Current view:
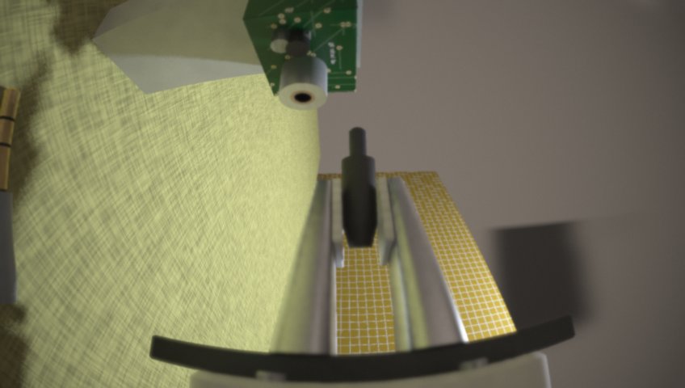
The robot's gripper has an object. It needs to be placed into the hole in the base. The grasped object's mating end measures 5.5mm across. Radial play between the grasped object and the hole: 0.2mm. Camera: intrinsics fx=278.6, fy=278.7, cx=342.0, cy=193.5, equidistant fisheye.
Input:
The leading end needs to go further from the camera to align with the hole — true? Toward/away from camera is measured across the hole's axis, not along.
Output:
no
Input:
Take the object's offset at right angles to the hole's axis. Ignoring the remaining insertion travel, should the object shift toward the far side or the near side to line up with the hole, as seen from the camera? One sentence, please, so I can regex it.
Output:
It should shift toward the near side.
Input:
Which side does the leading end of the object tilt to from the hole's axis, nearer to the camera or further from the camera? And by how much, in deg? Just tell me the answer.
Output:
0 deg
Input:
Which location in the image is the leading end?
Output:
[357, 129]
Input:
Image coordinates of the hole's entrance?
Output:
[302, 97]
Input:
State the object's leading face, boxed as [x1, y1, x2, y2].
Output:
[351, 127, 363, 132]
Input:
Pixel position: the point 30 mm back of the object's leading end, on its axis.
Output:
[359, 222]
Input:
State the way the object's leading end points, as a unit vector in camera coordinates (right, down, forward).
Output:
[-0.01, -0.97, 0.25]
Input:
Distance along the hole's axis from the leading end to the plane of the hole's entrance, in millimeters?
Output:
10 mm
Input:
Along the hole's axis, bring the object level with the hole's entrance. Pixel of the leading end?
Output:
[355, 104]
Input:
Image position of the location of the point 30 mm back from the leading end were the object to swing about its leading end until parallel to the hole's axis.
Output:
[360, 222]
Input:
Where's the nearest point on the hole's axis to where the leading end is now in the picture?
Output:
[301, 124]
